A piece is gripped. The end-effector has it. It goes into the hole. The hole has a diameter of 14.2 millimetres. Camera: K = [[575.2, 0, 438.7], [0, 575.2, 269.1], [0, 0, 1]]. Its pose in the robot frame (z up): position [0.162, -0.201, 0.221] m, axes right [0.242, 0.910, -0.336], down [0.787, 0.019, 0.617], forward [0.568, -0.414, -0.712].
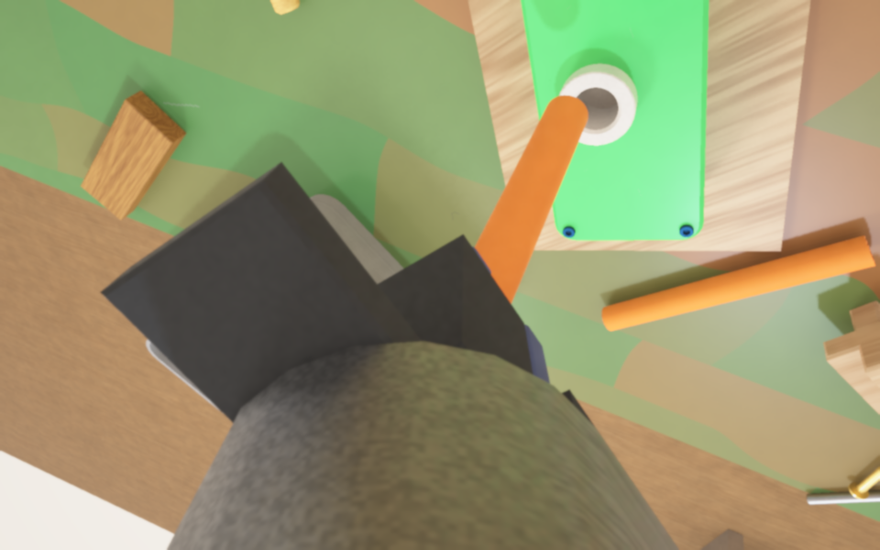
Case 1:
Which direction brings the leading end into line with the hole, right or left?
right
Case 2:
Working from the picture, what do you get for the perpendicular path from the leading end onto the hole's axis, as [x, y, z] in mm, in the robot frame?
[8.5, 4.1, 0.0]
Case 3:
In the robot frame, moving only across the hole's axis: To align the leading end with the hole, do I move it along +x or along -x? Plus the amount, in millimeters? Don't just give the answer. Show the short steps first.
Move right ≈ 7.3 mm, along [0.42, 0.91, 0.00]
Move to the far side ≈ 5.9 mm, along [0.91, -0.42, 0.00]
x: 7.3 × 0.42 + 5.9 × 0.91 = 8.4 mm
So: 8.4 mm +x
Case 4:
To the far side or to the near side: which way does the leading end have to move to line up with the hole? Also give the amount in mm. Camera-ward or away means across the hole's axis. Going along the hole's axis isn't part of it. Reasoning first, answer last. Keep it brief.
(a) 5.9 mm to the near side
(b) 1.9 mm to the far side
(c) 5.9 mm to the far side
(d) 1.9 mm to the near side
Leading end at (566, 114), hole at (594, 110)
Gap along the axis ≈ 20.8 mm
Pushed straight in, it lands at (578, 85)
Its miss has a component of 18.5 px to the near side
Scale that way ≈ 3.13 px/mm
Offset = 18.5 / 3.13 = 5.9 mm
So: c
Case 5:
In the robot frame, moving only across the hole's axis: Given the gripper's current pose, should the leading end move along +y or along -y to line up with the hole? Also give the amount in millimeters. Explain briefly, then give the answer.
Move right ≈ 7.3 mm, along [0.42, 0.91, 0.00]
Move to the far side ≈ 5.9 mm, along [0.91, -0.42, 0.00]
y: 7.3 × 0.91 + 5.9 × -0.42 = 4.2 mm
So: 4.2 mm +y
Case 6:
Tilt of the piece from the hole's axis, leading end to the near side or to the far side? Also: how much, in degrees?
7° to the near side
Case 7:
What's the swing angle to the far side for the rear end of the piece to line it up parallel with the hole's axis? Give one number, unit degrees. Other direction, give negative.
-7
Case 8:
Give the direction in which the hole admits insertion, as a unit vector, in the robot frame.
[0.00, 0.00, -1.00]
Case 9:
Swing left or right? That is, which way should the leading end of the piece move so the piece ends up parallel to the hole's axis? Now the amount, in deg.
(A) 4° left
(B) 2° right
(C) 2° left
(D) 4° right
C
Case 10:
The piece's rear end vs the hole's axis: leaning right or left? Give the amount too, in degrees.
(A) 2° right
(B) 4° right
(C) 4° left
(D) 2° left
D
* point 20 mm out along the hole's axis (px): (584, 139)
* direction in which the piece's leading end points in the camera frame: [0.38, -0.69, 0.61]
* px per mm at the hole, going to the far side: 3.1
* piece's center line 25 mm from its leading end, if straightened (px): (548, 156)
